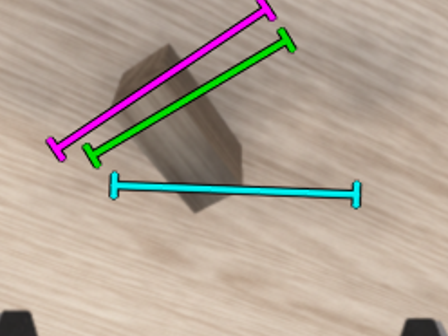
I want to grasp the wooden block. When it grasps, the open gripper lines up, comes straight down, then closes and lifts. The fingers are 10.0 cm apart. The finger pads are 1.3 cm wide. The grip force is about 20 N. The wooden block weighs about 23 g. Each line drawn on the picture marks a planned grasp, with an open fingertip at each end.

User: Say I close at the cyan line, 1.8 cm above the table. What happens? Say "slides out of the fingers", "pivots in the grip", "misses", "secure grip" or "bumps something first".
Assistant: slides out of the fingers
